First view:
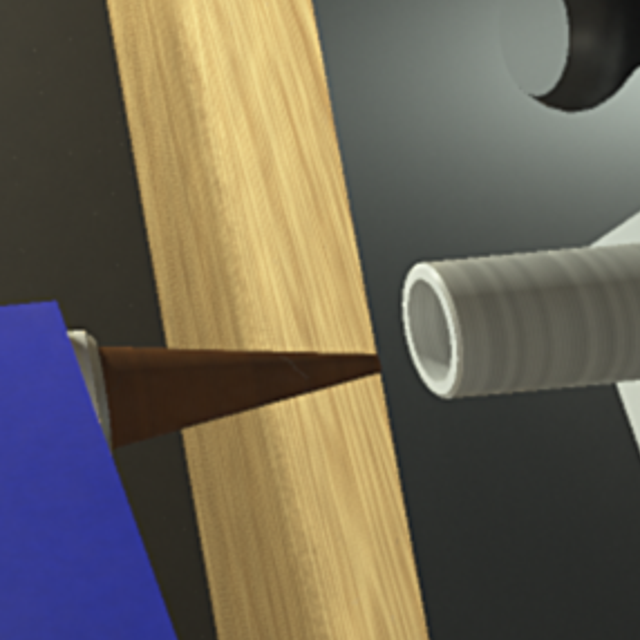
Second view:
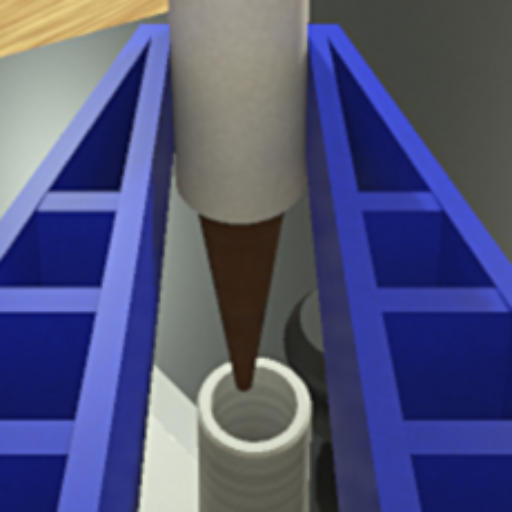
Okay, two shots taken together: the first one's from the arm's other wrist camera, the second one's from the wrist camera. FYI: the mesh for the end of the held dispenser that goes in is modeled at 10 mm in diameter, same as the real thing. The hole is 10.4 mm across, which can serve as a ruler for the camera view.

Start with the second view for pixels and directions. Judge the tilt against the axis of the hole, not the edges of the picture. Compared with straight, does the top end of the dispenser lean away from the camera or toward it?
toward
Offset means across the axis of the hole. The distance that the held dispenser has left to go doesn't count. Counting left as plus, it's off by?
1.2 mm
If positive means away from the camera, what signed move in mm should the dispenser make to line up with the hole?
+3.3 mm
